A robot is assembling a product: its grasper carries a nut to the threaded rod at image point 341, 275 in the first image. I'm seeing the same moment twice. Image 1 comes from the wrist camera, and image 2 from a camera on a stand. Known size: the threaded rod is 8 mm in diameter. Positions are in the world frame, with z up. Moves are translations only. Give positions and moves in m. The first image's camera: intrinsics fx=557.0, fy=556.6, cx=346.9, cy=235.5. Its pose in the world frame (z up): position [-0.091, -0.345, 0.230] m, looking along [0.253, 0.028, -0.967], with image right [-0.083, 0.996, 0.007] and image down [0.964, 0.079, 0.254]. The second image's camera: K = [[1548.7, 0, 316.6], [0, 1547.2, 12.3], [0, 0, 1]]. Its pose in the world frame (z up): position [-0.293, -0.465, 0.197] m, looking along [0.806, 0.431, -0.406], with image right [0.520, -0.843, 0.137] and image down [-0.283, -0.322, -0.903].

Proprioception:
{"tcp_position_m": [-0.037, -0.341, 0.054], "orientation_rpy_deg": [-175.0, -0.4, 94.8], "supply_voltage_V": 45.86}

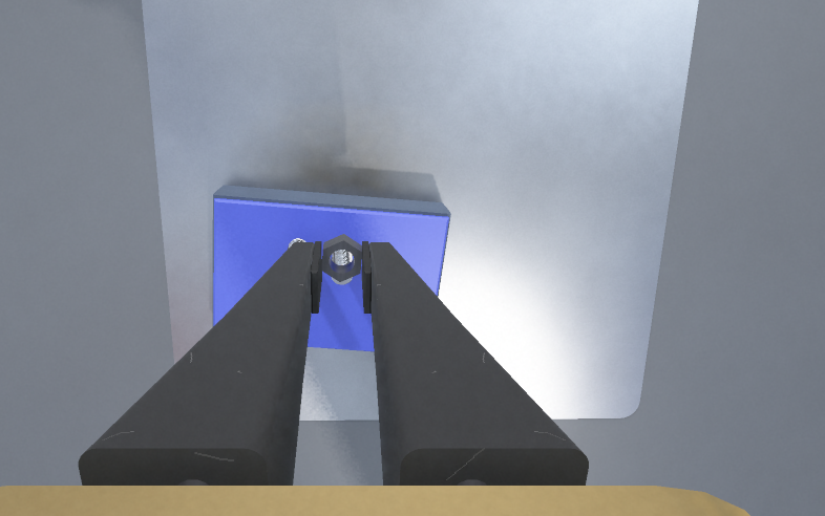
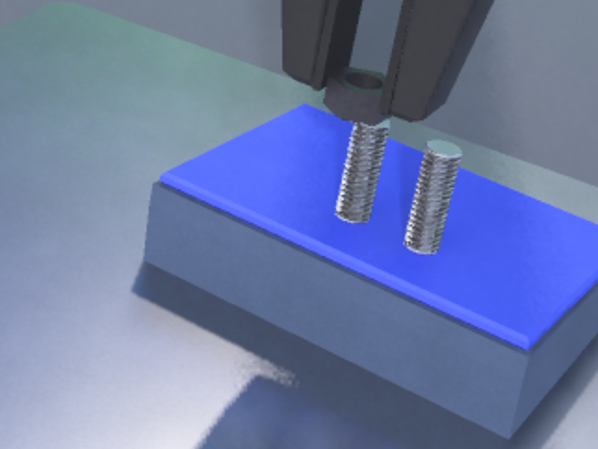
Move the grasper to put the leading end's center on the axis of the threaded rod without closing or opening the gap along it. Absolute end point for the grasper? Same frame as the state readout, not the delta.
[-0.027, -0.340, 0.053]
